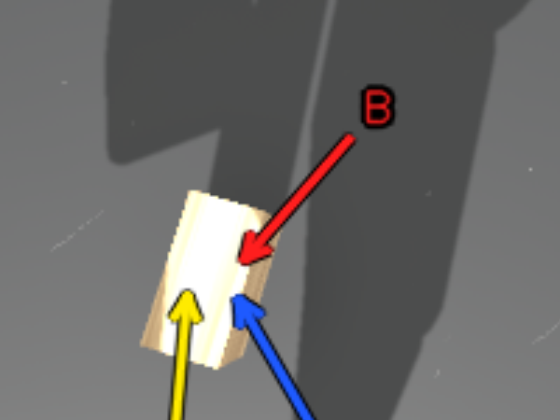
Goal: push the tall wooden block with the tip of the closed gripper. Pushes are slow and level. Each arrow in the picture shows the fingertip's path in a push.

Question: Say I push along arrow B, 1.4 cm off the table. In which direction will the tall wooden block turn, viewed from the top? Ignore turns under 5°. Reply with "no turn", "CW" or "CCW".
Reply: no turn
